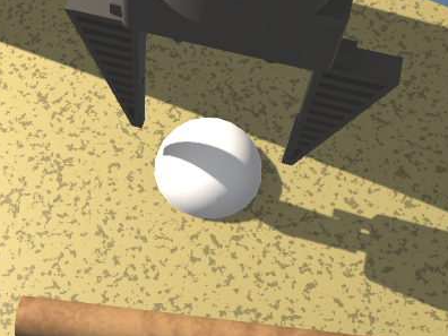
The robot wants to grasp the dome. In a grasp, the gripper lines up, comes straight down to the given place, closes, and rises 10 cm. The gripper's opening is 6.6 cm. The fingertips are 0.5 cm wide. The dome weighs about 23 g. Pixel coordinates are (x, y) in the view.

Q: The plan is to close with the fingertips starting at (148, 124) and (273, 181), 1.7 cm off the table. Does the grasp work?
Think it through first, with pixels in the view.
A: Way in: clear.
The fingers overlap it by 1.0 cm from their tips.
They meet a corner or a slope.
That's too steep for friction to hold.
Answer: No
